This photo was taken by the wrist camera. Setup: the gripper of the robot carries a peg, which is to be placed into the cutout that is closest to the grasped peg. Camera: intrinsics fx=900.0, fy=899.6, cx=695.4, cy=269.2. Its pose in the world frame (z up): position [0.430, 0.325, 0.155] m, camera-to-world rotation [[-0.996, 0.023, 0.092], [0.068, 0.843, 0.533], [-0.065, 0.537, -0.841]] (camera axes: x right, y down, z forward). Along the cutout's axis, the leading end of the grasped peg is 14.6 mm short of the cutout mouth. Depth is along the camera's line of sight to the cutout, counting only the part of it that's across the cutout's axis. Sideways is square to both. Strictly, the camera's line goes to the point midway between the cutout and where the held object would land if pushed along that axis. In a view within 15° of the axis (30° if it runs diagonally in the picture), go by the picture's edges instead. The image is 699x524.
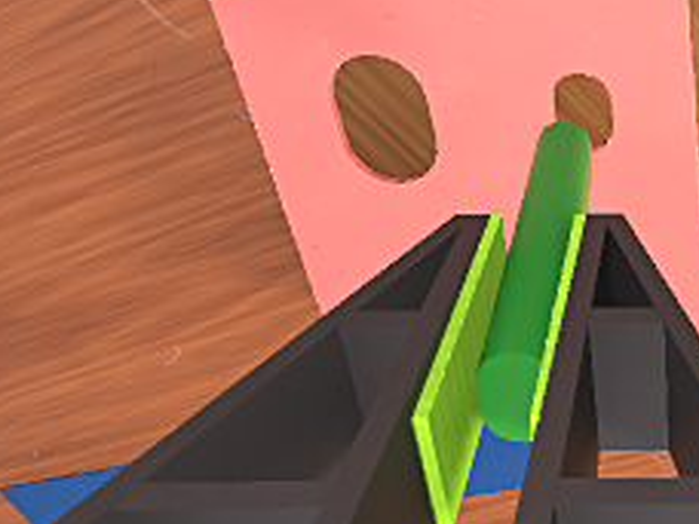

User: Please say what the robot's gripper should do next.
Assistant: Swing the peg's back end 5.6° left, pivoting on its tip. Turn it 3.4° counterclockwise, as seen from its back end. Then slide it straight in.

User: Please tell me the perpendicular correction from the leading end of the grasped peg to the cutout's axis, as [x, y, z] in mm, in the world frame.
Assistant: [0.0, -0.6, 0.0]

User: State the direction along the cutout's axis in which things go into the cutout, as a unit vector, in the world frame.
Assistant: [0.00, 0.00, -1.00]

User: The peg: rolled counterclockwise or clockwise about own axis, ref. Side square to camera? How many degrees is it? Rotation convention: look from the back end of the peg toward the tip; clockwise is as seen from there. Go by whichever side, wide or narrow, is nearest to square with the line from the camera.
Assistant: counterclockwise, 14.8°

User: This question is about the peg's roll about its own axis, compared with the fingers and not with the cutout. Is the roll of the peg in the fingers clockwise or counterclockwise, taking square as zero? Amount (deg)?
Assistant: 0.0°

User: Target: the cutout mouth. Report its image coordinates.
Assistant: (582, 114)

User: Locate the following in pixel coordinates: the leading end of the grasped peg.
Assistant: (565, 157)

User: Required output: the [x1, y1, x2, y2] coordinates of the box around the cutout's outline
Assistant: [551, 74, 612, 151]

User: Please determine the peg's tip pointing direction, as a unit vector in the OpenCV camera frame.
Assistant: [-0.03, -0.55, 0.83]

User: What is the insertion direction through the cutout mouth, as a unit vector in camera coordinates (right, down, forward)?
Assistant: [0.07, -0.54, 0.84]

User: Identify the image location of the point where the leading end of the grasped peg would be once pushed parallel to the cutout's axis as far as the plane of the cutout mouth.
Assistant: (582, 117)
